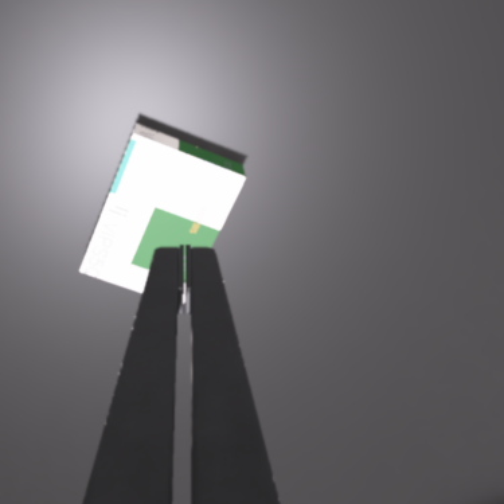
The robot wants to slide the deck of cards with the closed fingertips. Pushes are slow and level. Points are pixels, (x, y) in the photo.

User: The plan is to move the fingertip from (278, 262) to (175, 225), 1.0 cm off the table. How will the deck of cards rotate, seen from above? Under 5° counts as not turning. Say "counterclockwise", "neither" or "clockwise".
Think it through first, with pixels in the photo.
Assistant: In the photo, it goes mostly left.
The center of mass is at (160, 218).
The push's line passes through the center of mass.
Pushing left, through the center of mass, slides it with almost no turn.
Answer: neither
